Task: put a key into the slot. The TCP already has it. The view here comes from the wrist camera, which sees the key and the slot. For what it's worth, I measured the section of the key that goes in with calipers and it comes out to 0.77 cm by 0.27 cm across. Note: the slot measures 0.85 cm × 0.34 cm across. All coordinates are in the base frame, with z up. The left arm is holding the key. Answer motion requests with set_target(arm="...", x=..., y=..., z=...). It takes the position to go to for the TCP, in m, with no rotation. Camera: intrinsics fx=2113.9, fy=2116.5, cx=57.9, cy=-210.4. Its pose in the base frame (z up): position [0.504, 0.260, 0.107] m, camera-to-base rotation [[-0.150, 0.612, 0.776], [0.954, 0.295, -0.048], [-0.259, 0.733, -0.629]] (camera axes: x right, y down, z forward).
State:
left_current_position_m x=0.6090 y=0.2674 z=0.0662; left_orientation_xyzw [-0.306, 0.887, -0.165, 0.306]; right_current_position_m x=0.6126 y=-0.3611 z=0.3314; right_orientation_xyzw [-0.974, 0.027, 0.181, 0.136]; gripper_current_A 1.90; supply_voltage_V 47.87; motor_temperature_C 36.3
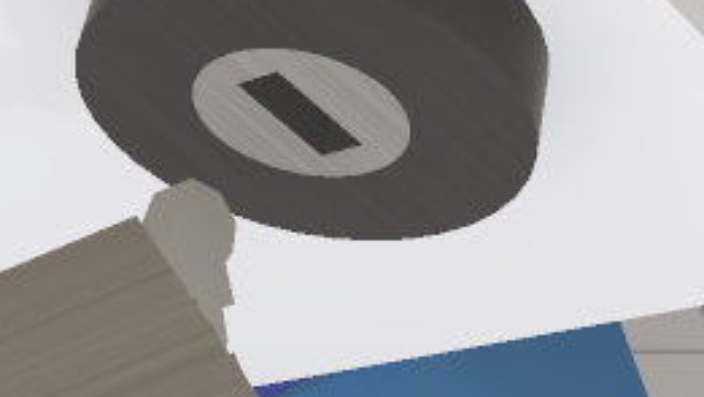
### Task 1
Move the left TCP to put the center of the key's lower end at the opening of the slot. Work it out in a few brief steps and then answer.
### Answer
Now at x=0.6090 y=0.2674 z=0.0662
Move by x=-0.0091 y=0.0031 z=-0.0036
x: 0.6090 - 0.0091 = 0.5999
y: 0.2674 + 0.0031 = 0.2705
z: 0.0662 - 0.0036 = 0.0626
Final answer: set_target(arm="left", x=0.5999, y=0.2705, z=0.0626)

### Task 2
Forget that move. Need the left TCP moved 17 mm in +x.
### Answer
set_target(arm="left", x=0.6260, y=0.2674, z=0.0662)

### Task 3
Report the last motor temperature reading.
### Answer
36.3 C
